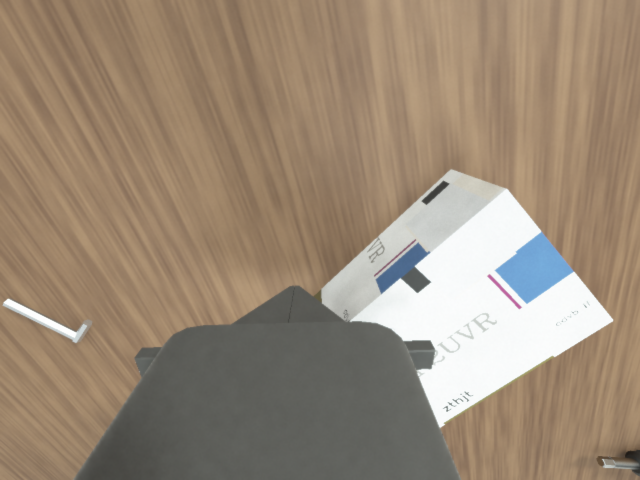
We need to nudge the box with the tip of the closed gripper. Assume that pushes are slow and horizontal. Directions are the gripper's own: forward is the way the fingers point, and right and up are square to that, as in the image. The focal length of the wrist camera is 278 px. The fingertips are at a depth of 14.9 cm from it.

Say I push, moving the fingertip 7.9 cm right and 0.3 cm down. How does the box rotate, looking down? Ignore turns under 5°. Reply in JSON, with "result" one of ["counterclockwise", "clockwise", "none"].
{"result": "clockwise"}
